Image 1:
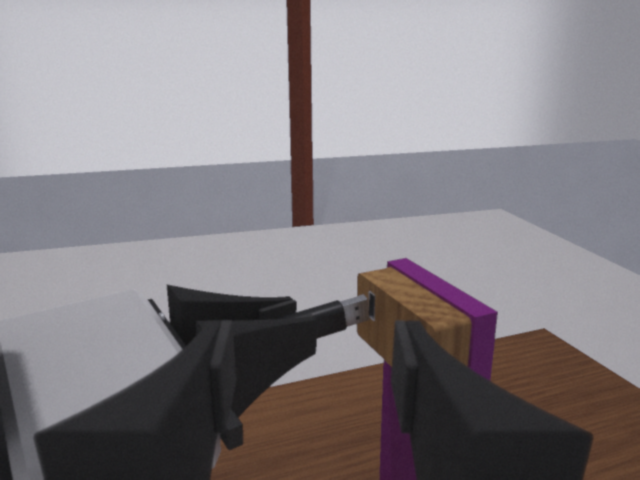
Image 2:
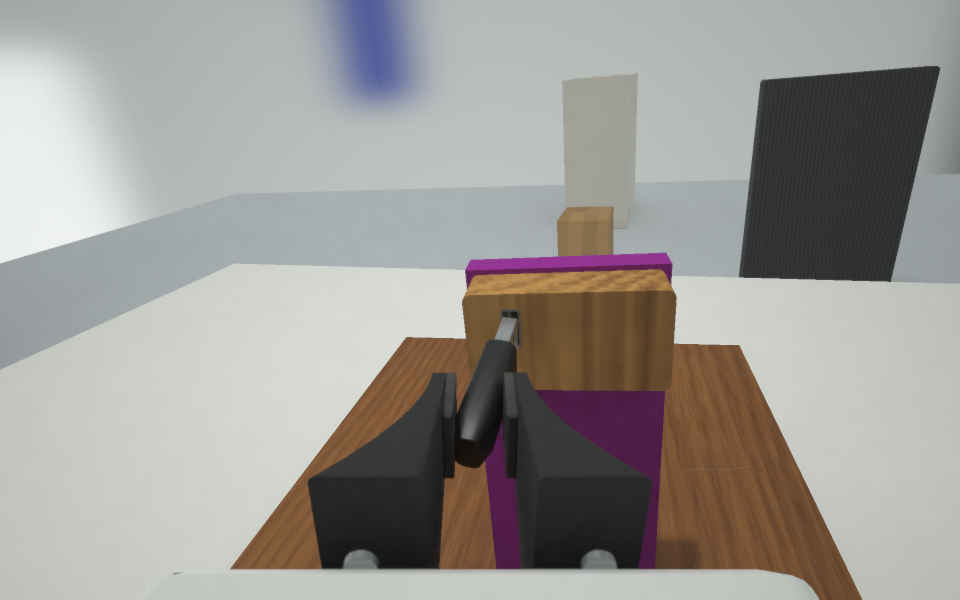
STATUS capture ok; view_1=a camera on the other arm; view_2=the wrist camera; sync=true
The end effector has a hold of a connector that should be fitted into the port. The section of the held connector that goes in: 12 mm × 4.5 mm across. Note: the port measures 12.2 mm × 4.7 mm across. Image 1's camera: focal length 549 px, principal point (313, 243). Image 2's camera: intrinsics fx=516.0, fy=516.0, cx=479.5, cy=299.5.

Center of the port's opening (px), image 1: (371, 305)
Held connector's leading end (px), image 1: (366, 307)
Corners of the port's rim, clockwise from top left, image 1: (369, 291), (374, 295), (373, 319), (368, 315)
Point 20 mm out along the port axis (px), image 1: (332, 314)
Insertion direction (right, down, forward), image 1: [0.91, -0.15, 0.38]
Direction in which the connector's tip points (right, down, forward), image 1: [0.94, -0.26, 0.21]
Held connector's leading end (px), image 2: (510, 333)
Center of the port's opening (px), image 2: (511, 329)
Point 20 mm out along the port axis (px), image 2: (504, 362)
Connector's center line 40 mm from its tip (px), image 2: (475, 431)
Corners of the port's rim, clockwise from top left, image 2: (501, 311), (517, 311), (519, 347), (504, 347)
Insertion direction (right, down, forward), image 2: [0.15, -0.39, 0.91]
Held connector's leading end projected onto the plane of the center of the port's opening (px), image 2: (511, 329)
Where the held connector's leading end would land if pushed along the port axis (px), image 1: (371, 306)

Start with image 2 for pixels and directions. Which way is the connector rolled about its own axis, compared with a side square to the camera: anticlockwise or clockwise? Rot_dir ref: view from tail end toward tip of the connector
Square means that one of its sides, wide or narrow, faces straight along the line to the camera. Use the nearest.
Anticlockwise

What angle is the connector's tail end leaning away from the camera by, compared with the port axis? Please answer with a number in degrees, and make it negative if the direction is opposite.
+11

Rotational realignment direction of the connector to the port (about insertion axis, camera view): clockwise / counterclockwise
counterclockwise

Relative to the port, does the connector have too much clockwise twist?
Yes.
